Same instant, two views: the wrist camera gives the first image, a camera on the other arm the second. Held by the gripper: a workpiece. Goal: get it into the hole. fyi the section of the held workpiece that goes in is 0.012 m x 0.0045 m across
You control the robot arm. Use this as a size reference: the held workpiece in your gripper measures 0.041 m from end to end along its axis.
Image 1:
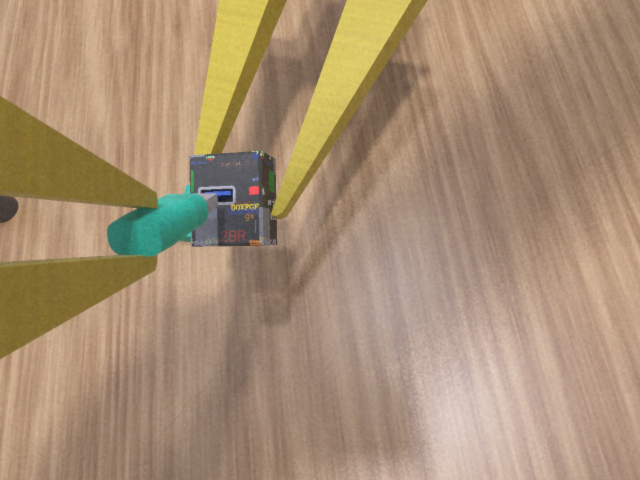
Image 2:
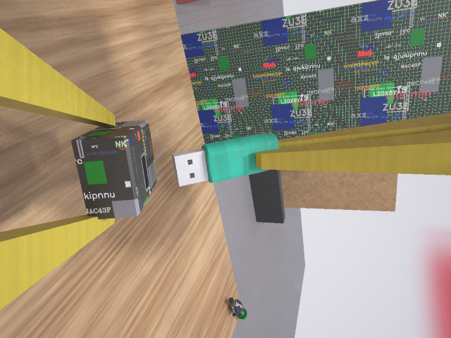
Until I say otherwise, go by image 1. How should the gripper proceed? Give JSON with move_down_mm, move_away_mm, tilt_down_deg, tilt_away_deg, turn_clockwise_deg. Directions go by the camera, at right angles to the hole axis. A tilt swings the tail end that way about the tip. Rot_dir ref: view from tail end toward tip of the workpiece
{"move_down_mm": -2.4, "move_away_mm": -0.5, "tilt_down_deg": -17, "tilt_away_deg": 6, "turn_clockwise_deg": -2}
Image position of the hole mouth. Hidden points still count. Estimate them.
(216, 195)
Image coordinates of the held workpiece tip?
(200, 199)
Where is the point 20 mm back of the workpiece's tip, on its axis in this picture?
(173, 215)
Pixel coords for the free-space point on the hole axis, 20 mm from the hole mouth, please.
(189, 190)
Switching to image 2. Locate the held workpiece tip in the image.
(175, 170)
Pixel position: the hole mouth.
(145, 171)
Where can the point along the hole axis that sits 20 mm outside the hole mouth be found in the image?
(199, 168)
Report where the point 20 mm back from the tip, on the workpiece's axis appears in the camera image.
(225, 160)
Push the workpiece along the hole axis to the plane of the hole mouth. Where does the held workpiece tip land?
(147, 172)
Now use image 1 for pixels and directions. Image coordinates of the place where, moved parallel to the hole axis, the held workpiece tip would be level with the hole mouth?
(214, 202)
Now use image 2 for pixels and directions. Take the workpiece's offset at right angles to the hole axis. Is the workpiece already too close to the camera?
No
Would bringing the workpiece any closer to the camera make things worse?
No
